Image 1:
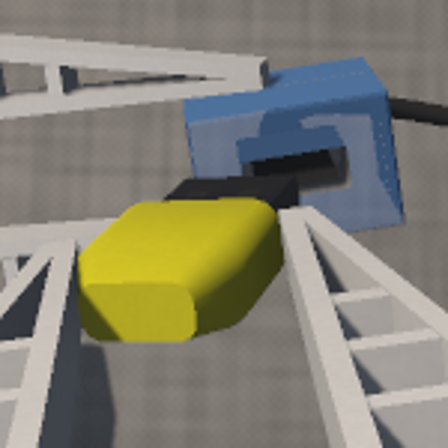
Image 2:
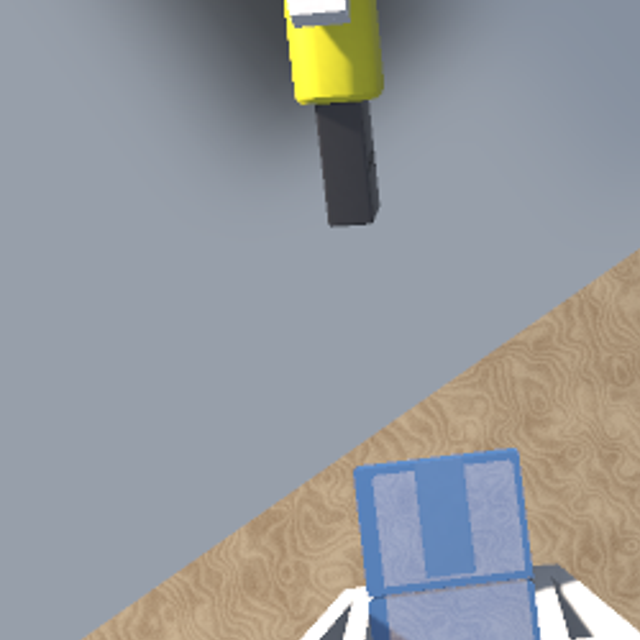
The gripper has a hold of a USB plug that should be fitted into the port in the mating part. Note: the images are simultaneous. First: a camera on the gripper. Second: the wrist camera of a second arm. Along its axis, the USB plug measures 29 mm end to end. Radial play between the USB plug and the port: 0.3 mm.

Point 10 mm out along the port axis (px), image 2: (428, 371)
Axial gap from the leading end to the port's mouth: 26 mm
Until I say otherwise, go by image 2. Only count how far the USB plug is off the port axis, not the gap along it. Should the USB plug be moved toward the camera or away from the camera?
away from the camera
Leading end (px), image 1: (243, 197)
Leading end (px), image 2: (355, 217)
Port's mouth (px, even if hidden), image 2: (439, 462)
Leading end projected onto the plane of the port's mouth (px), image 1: (231, 139)
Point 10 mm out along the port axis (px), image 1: (304, 197)
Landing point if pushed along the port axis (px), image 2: (383, 465)
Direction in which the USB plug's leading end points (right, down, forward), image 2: [0.07, 0.95, 0.31]
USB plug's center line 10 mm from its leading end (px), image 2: (344, 118)
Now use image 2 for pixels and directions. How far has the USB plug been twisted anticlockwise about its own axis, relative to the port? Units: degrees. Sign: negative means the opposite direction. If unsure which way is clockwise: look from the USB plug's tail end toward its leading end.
-1
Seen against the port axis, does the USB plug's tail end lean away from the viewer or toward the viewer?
Toward
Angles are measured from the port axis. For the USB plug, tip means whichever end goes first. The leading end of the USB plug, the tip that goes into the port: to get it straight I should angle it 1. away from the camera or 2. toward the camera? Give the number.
2
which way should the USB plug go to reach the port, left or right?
right
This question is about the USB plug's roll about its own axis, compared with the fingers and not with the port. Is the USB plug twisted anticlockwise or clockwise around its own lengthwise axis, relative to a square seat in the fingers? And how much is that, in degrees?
0 degrees
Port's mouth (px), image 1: (296, 175)
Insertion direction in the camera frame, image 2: [0.12, 0.99, -0.05]
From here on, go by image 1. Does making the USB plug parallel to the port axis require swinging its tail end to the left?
No
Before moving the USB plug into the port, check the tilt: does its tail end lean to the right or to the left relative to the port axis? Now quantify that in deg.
Left, 21 degrees
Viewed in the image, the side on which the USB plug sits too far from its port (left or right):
Left
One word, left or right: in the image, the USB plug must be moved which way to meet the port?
right
